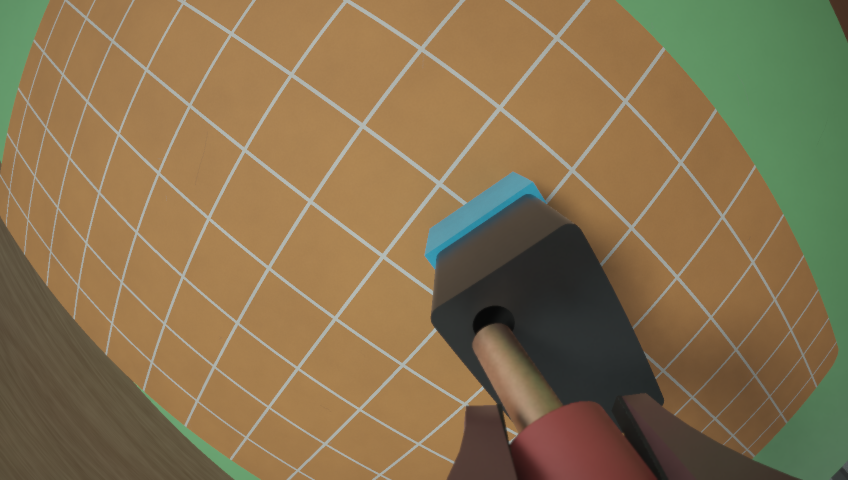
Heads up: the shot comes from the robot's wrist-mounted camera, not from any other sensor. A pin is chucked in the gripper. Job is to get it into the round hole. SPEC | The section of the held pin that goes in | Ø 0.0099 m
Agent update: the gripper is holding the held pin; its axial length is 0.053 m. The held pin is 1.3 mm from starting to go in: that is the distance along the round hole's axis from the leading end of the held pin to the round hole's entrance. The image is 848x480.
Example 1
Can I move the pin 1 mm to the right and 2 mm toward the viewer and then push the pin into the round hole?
No. Tilt the pin's tail end 14.2° to the left and 13.0° toward the viewer, pivoting on its tip. Then make that move, and slide it straight in.
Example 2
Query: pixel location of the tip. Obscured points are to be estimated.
[490, 337]
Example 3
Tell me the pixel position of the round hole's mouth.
[493, 324]
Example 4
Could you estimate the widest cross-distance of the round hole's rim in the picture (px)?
43 px
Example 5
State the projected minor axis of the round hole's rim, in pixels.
37 px
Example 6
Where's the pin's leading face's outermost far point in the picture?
[491, 347]
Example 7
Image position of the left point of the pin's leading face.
[476, 342]
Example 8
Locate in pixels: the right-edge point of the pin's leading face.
[503, 331]
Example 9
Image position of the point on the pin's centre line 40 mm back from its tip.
[573, 472]
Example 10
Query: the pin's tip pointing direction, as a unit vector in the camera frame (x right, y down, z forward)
[-0.24, -0.40, 0.89]
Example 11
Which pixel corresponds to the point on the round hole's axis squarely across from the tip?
[494, 327]
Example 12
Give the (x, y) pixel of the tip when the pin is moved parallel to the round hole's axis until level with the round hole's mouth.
[489, 334]
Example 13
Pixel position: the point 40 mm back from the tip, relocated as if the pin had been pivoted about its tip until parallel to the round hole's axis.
[513, 465]
